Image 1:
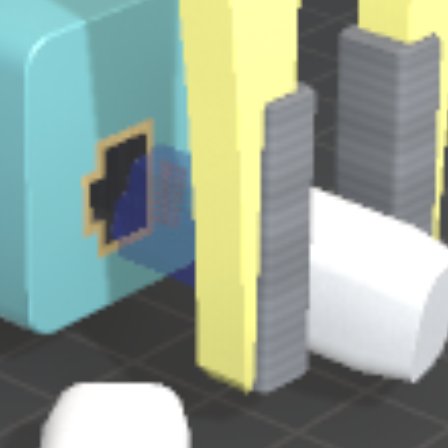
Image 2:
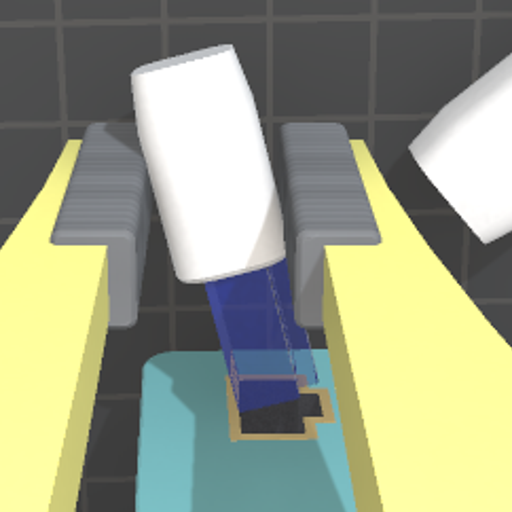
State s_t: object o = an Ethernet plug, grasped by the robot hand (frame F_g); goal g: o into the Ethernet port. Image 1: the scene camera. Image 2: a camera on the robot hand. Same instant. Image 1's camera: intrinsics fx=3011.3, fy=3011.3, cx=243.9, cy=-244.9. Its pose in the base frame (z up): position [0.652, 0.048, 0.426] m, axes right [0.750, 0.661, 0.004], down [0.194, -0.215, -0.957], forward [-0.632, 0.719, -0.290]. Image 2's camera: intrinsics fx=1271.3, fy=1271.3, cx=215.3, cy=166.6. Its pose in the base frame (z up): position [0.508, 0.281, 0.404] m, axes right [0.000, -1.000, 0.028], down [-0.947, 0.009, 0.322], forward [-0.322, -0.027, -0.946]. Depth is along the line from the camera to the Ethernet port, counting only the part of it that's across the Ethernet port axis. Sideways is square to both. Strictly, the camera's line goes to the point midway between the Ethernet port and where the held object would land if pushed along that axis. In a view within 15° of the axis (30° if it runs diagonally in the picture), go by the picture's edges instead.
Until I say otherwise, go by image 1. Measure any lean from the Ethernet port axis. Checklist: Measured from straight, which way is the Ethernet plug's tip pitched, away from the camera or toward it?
The tip is pitched 17° toward the camera.
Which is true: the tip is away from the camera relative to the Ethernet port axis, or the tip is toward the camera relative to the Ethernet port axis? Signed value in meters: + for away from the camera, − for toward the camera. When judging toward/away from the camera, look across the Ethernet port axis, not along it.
0.000
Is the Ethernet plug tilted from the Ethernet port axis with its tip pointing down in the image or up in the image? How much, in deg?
0°
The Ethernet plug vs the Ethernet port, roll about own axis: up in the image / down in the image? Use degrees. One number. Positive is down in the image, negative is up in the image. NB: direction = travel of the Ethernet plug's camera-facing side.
-2
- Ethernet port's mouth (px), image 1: [125, 188]
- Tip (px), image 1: [137, 198]
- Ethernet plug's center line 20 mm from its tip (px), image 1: [295, 261]
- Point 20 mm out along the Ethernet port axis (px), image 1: [259, 241]
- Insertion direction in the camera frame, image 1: [-0.75, -0.19, 0.63]
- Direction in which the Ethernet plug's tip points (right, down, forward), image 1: [-0.88, -0.29, 0.38]
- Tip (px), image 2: [268, 388]
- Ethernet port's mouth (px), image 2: [269, 405]
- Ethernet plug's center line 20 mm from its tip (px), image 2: [223, 214]
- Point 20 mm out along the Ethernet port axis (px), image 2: [272, 235]
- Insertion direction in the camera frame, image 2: [0.00, 0.95, 0.32]
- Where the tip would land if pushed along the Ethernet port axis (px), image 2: [268, 402]
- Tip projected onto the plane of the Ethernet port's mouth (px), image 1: [125, 193]
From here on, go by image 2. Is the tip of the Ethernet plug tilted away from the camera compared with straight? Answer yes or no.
no
